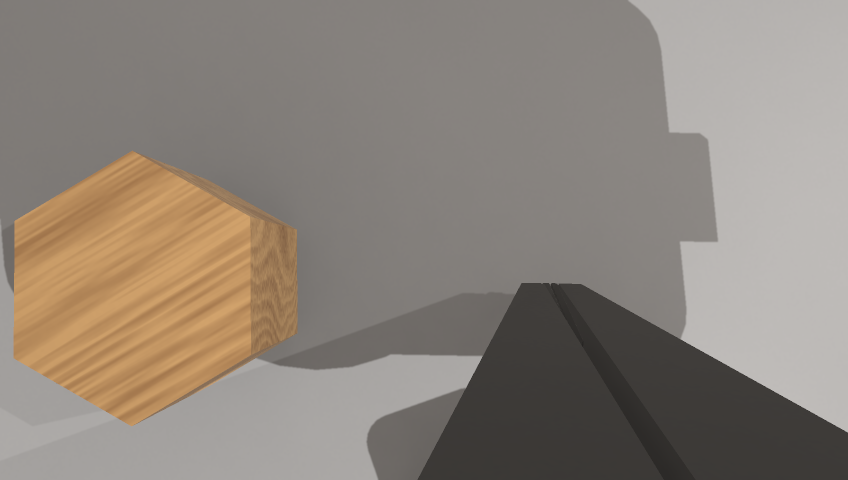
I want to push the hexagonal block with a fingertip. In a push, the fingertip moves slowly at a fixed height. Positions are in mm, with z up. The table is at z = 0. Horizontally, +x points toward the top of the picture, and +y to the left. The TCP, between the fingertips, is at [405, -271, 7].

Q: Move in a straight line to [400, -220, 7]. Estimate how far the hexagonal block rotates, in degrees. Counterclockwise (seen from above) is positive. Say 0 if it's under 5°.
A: -25

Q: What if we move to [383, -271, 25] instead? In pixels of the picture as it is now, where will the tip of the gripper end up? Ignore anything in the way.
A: [567, 464]

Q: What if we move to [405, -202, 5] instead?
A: [169, 311]
